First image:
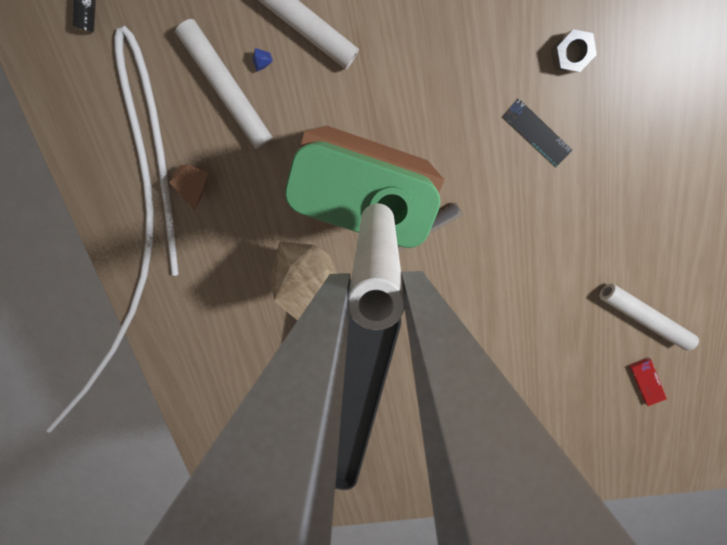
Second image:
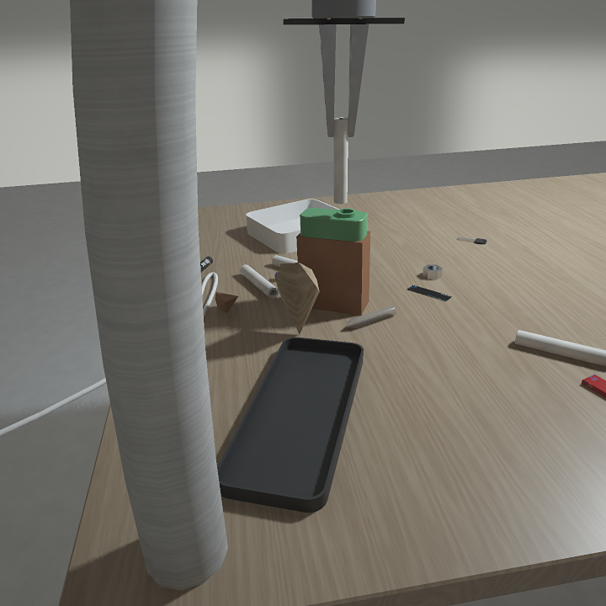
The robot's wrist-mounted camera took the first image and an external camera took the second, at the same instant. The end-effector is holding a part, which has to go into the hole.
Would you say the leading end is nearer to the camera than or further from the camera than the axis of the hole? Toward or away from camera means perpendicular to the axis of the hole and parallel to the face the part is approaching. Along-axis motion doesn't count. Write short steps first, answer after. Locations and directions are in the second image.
The second image: leading end at (340, 201), hole at (346, 211)
The first image: leading end at (377, 219), hole at (391, 210)
Let g be the gap along the axis, d the offset away from the second image's camera, and s the offset to the right in the second image
s ≈ -7.7 mm
In the second image it looks 12.0 mm out along the axis: 0.95 g + 0.31 d = 12.0
In the first image it looks 4.5 mm out along the axis: 0.22 g - 0.97 d + 0.13 s = 4.5
Solving: g = 13.5 mm, d = -2.6 mm
So: Nearer

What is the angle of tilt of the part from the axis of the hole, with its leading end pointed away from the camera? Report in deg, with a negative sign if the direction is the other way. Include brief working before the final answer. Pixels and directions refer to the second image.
If it were straight, the part would be seen about 73° from end-on
It's seen about 72° from end-on
Its back end leans 73 - 72 = 1° nearer to the camera, so its leading end points further from the camera
So: 1

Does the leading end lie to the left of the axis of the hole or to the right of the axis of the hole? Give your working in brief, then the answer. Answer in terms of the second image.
Leading end at (340, 201), hole at (346, 211)
Gap along the axis ≈ 13.5 mm
Pushed straight in, it lands at (340, 211)
Its miss has a component of 5.9 px to the left
Scale that way ≈ 0.77 px/mm
Offset = 5.9 / 0.77 = 7.7 mm
So: Left
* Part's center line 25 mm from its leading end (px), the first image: (377, 233)
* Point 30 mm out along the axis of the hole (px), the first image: (392, 223)
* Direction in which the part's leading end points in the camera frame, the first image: [0.04, -0.37, 0.93]
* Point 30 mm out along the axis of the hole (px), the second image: (346, 188)
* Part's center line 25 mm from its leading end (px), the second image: (340, 182)
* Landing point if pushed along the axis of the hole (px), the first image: (377, 213)

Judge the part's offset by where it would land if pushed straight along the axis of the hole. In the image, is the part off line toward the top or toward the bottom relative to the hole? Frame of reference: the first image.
Toward the bottom

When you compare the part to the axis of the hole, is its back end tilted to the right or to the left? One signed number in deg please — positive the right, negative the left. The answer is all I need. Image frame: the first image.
1

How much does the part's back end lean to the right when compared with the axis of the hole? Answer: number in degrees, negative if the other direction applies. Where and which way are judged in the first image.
1

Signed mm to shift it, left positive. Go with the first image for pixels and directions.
-7.7 mm
